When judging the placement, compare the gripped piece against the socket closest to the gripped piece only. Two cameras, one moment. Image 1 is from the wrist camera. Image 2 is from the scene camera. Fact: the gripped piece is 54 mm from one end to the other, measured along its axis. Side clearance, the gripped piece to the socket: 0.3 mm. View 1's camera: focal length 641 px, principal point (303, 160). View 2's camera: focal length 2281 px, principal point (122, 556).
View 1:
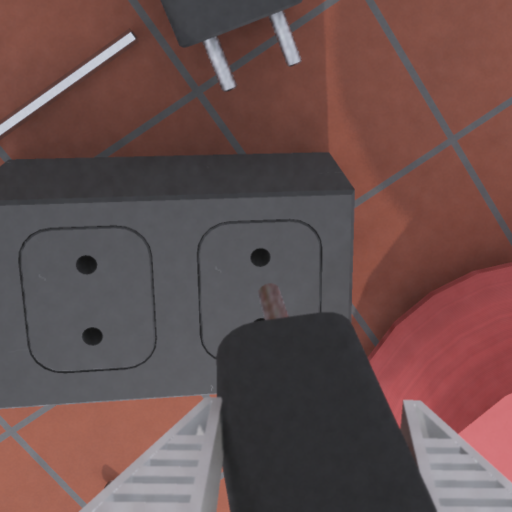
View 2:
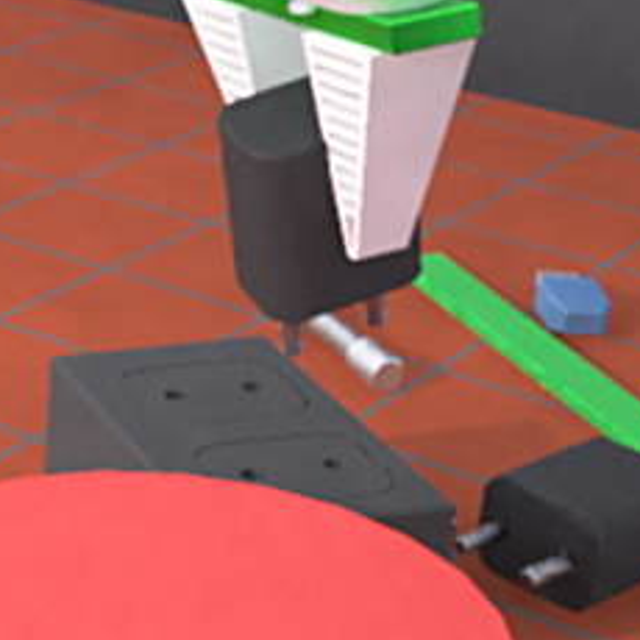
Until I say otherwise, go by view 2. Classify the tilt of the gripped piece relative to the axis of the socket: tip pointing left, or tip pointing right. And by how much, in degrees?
9° right
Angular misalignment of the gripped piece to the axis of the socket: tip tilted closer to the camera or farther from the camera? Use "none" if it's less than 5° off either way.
Farther
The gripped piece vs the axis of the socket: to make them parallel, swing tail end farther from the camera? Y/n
Yes
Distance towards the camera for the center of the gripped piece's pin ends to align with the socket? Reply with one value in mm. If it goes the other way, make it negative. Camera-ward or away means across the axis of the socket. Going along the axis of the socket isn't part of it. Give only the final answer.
3.5
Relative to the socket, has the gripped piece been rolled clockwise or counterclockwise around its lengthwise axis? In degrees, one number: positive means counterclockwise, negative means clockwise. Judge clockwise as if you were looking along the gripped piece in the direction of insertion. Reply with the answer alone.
0
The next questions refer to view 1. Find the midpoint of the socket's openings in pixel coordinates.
(260, 292)
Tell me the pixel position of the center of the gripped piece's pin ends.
(266, 326)
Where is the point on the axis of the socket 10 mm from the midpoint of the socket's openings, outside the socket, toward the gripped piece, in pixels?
(263, 311)
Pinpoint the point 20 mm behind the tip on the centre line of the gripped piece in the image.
(289, 404)
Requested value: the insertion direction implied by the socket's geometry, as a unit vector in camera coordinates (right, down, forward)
[-0.12, -0.25, 0.96]
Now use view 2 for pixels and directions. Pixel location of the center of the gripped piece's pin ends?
(334, 337)
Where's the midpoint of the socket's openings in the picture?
(293, 469)
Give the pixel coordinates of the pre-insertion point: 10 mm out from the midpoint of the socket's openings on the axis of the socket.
(298, 425)
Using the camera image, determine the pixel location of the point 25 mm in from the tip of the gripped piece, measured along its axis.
(325, 234)
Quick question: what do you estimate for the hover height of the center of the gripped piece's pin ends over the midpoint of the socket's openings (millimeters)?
28.9
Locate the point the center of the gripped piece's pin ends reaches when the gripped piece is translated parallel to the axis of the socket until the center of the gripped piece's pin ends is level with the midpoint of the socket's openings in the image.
(320, 465)
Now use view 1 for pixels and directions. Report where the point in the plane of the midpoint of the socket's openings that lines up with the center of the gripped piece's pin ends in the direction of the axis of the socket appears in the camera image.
(258, 268)
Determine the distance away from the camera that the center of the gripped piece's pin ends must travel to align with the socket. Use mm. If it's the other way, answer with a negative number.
6.5
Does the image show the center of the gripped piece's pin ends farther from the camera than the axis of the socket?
No
